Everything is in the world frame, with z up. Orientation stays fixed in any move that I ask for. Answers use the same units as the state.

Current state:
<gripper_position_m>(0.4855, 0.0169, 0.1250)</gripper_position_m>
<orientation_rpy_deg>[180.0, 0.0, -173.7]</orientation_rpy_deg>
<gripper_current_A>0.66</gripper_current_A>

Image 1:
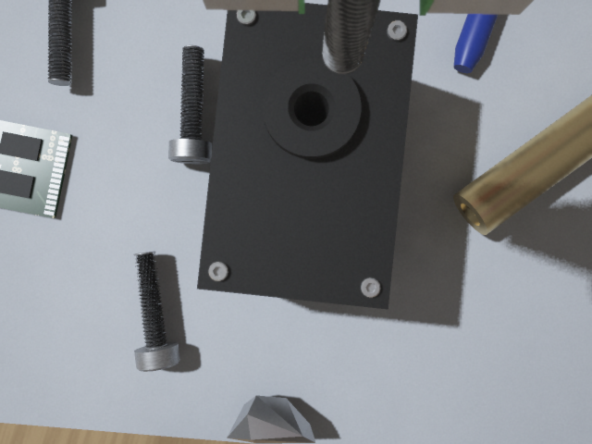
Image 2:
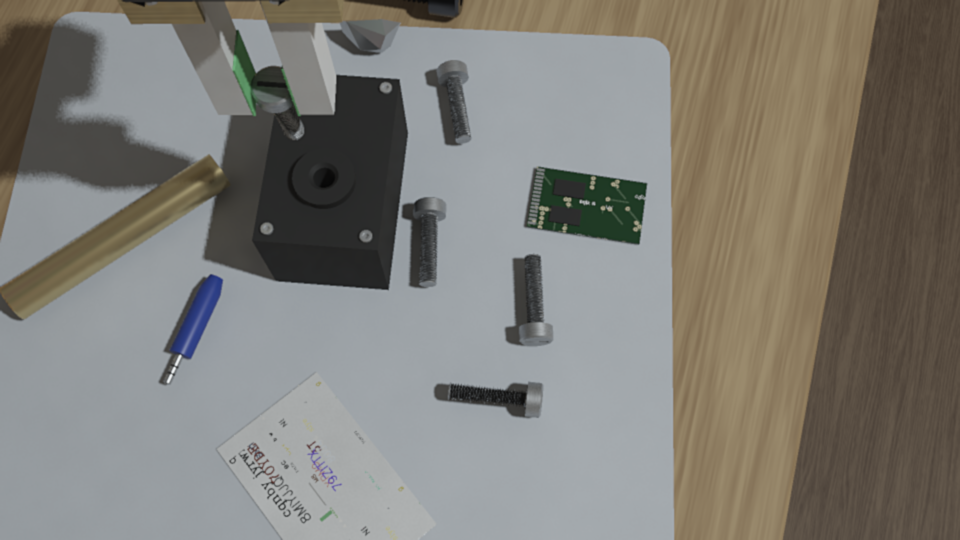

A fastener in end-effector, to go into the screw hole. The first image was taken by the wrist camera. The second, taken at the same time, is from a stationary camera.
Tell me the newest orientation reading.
[180.0, 0.0, -173.7]
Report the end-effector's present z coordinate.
0.1250
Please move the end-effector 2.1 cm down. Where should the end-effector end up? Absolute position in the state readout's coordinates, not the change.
(0.4855, 0.0169, 0.1040)
